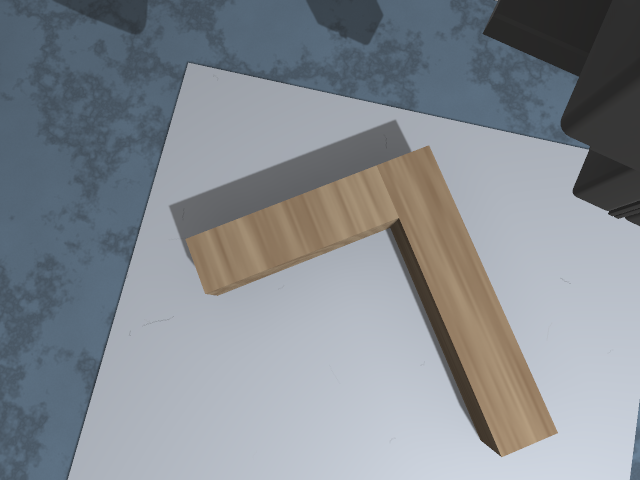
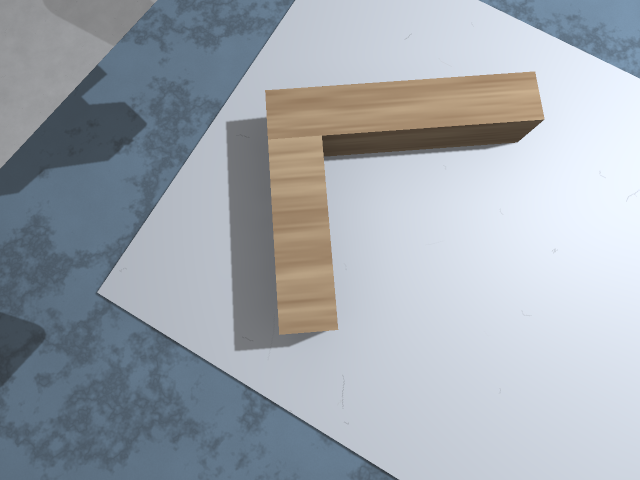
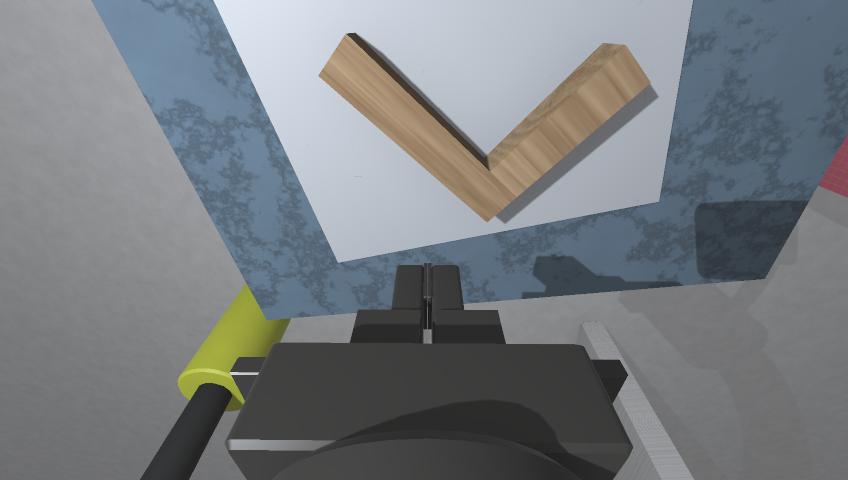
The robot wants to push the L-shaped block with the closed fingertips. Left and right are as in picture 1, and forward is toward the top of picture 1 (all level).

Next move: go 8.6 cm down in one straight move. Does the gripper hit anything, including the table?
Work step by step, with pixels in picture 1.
Path of the gripper's tip: (624, 187) to (503, 235)
Height above the table: 14.1 cm to 5.6 cm
Nothing is in the way.
Answer: No.
